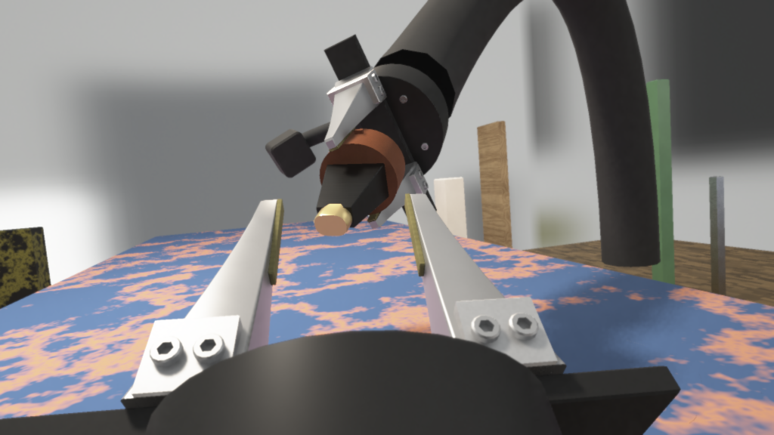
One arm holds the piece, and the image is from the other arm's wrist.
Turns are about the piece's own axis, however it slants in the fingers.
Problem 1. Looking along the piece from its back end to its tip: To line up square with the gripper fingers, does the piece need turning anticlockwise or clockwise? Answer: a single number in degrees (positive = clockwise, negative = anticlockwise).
19
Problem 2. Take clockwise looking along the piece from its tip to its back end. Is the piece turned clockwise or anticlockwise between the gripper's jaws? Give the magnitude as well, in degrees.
19° clockwise
